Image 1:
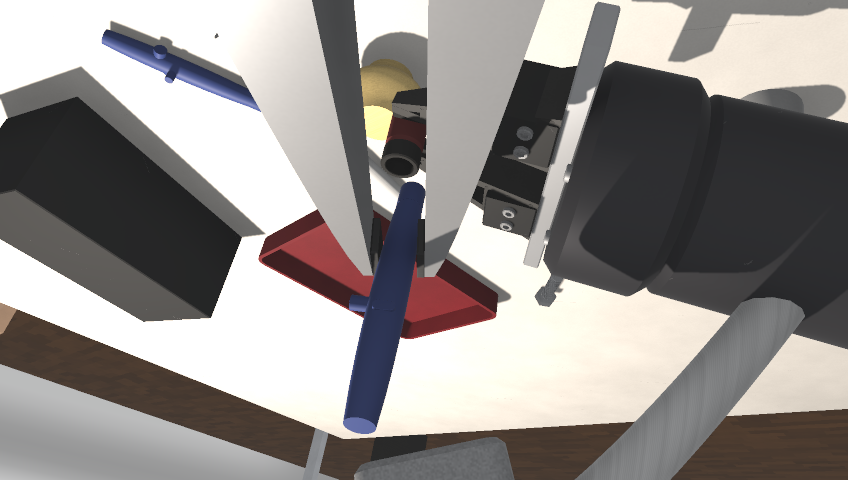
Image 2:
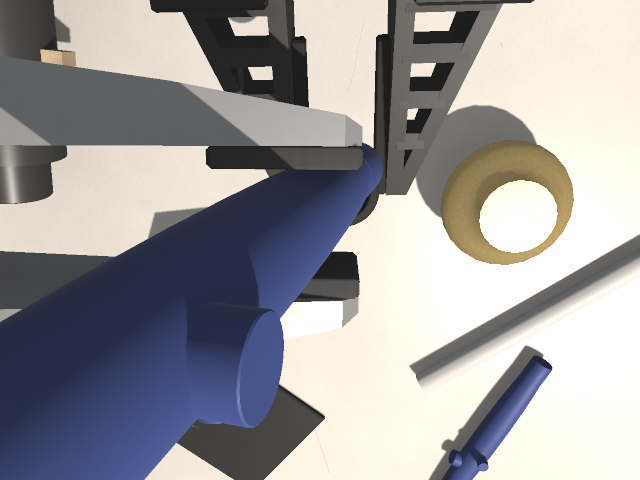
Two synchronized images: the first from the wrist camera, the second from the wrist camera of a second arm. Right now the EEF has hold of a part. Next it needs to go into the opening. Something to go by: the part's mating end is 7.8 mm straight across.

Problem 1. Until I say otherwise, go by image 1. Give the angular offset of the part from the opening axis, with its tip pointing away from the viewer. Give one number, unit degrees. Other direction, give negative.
15

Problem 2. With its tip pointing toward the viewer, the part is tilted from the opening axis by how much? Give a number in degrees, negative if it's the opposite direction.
-15

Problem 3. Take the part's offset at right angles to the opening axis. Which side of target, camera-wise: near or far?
Far.

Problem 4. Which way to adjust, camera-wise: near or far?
Near.

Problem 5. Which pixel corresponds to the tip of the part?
(413, 190)

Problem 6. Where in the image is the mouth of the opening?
(399, 167)

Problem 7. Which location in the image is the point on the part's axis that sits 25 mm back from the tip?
(399, 249)

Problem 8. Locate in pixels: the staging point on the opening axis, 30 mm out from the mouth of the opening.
(379, 250)

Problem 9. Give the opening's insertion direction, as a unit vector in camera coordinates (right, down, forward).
[0.16, -0.85, 0.49]

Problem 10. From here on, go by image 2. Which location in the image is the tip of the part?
(356, 168)

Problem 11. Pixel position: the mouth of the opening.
(342, 192)

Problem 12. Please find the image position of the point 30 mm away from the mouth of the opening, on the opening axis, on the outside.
(342, 264)

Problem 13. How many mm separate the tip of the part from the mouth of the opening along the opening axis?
6.7 mm

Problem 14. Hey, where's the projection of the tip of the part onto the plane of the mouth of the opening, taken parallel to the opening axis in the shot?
(355, 159)

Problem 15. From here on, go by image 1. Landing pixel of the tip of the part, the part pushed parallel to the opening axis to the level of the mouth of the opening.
(416, 173)
